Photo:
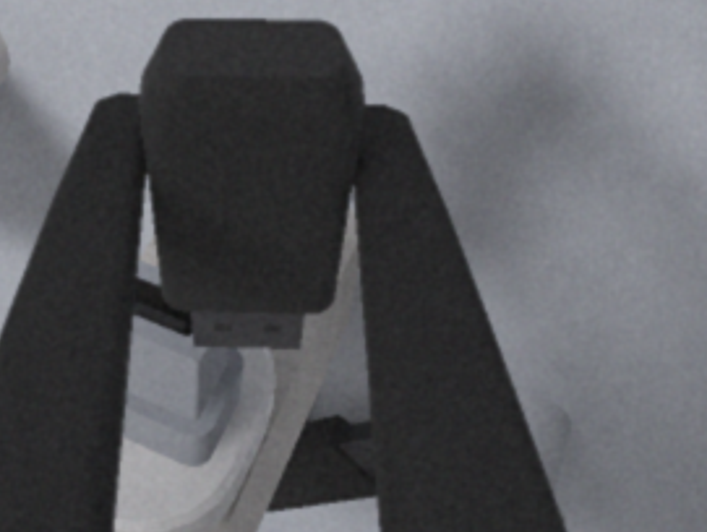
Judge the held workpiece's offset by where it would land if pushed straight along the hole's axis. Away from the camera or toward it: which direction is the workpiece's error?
Toward the camera.

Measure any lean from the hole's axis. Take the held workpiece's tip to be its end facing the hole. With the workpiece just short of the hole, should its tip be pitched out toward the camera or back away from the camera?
Out toward the camera

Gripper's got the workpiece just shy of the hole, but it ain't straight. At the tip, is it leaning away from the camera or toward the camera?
Away

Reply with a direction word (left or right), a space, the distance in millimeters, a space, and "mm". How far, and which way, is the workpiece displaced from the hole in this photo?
right 11 mm

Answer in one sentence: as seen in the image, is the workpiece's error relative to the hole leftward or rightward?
Its error is rightward.

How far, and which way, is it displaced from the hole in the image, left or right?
11 mm right

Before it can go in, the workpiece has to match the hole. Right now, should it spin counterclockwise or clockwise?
clockwise

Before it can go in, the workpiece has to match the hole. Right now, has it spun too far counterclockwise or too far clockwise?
counterclockwise

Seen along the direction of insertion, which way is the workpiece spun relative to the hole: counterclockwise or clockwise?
It's spun counterclockwise.

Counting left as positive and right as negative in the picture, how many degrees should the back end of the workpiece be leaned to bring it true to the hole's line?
-3°

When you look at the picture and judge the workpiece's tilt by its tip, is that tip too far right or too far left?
The tip is too far right.
